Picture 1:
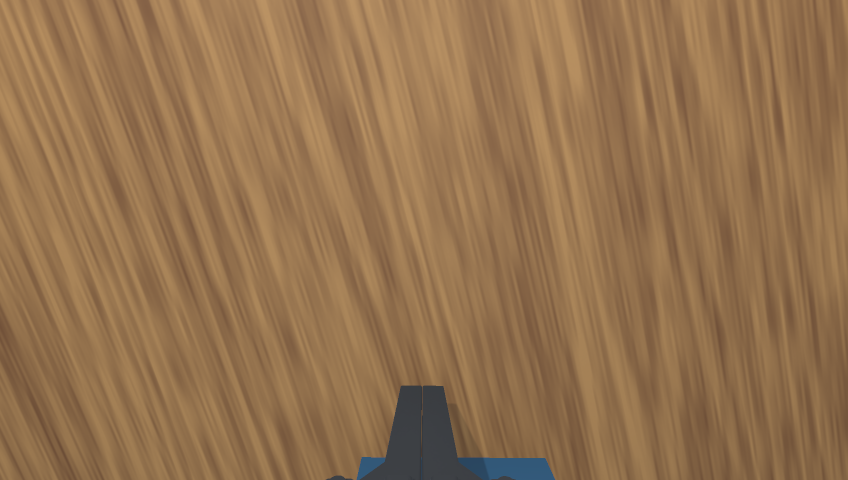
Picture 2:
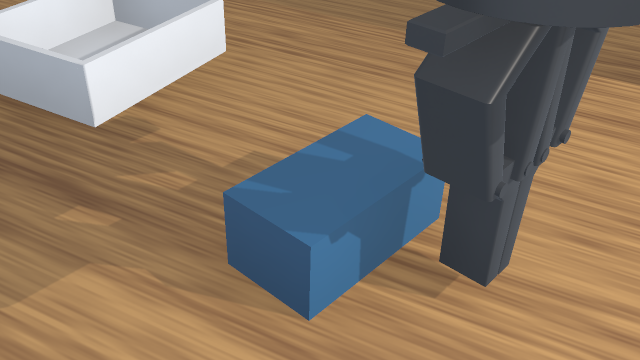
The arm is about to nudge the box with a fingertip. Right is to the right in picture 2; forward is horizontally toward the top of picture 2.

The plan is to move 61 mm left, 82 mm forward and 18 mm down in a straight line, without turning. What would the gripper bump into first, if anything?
The box
